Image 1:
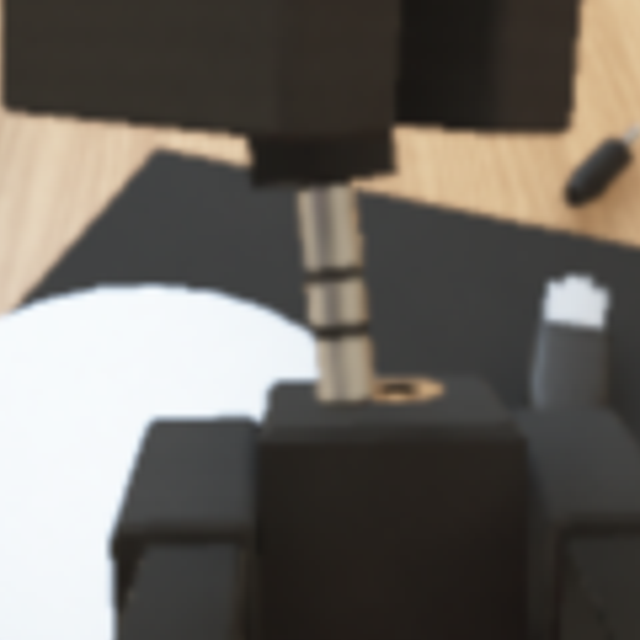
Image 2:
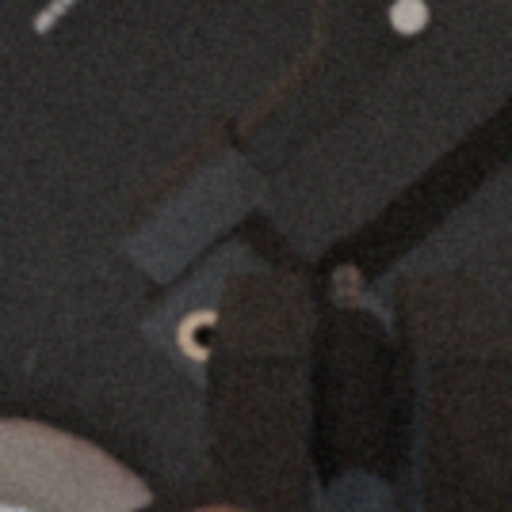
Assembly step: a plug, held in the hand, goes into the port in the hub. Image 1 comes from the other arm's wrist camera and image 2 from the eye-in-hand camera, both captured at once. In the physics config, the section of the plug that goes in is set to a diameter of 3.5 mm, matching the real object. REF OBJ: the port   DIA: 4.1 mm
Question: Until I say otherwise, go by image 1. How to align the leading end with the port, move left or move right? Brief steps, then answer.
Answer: Leading end at x=347, y=405, port at x=396, y=389
Gap along the axis ≈ 3.3 mm
Pushed straight in, it lands at x=348, y=457
Its miss has a component of 48.3 px left
Scale that way ≈ 14.14 px/mm
Offset = 48.3 / 14.14 = 3.4 mm
Answer: right
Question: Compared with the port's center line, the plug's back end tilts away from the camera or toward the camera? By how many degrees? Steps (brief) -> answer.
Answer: If it were straight, the plug would be seen about 78° from end-on
It's seen about 83° from end-on
Its back end leans 83 - 78 = 5° away from the camera, so its leading end points toward the camera
Answer: away, 5°
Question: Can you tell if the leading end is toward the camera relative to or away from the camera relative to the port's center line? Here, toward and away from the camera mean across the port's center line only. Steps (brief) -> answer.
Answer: Image 1: leading end at x=347, y=405, port at x=396, y=389
Image 2: leading end at x=346, y=274, port at x=206, y=336
Let g be the gap along the axis, d the offset away from image 1's camera, and s the offset to the right in image 1
s ≈ -3.4 mm
In image 1 it looks -1.0 mm out along the axis: 0.98 g + 0.19 d = -1.0
In image 2 it looks 16.1 mm across the axis (right is positive): -0.63 d - 0.78 s = 16.1
Solving: g = 3.1 mm, d = -21.3 mm
Answer: toward
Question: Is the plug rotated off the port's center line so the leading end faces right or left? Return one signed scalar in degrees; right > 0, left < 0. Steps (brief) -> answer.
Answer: Leading end at x=347, y=405
10 mm back along its center line: x=331, y=245
If it were straight, that would be at x=345, y=245
The difference has a component of 14.7 px left
At about 16.16 px/mm, that's 14.7 / 16.16 = 0.9 mm
Its back end leans asin(0.9 / 10) = 5° that way, so its leading end points right
Answer: 5
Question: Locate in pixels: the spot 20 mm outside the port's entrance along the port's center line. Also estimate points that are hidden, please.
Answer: x=394, y=135
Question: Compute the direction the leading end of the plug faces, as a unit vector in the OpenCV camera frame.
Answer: [0.10, 0.99, 0.01]
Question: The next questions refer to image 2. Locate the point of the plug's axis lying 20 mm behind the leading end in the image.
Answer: x=351, y=371
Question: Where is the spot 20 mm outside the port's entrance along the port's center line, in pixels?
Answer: x=188, y=419
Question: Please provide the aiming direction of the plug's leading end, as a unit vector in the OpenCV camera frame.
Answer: [0.02, -0.41, 0.91]
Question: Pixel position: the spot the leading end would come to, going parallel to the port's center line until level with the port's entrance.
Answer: x=345, y=264
